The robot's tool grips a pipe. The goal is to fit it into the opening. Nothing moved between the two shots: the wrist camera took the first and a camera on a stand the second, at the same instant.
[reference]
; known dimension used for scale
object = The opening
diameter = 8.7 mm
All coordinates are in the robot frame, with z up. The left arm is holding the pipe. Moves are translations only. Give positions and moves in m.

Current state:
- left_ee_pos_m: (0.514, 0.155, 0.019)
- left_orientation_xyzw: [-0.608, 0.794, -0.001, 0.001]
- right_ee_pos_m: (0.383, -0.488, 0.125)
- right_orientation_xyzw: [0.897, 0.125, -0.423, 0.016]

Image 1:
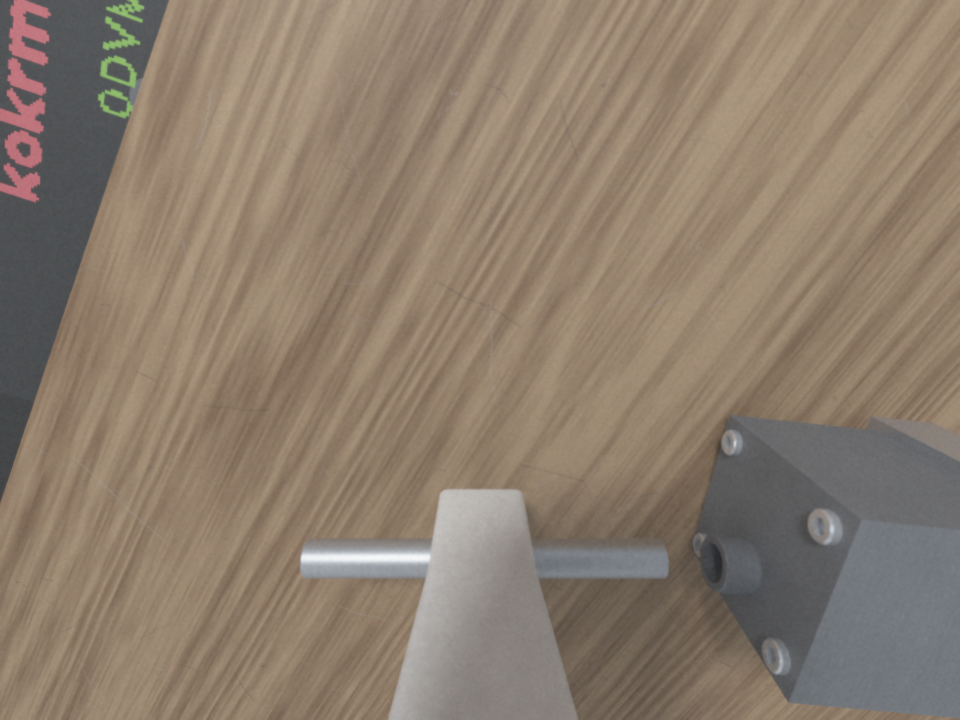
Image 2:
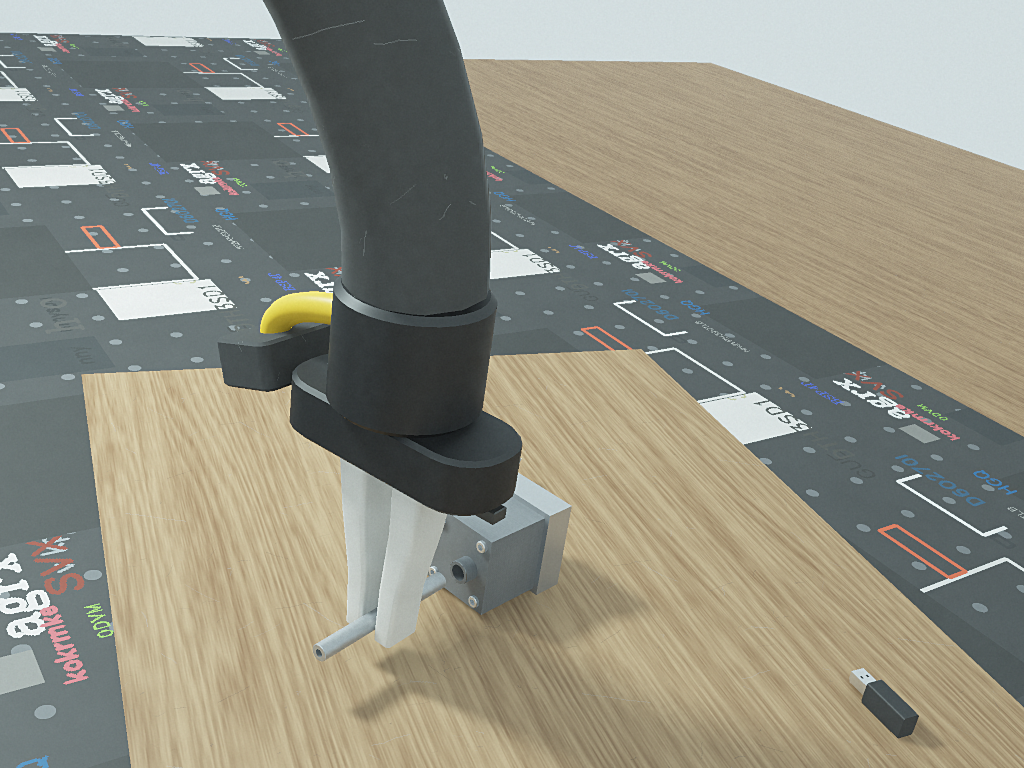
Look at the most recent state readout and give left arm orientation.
[-0.608, 0.794, -0.001, 0.001]

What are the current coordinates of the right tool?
(0.383, -0.488, 0.125)
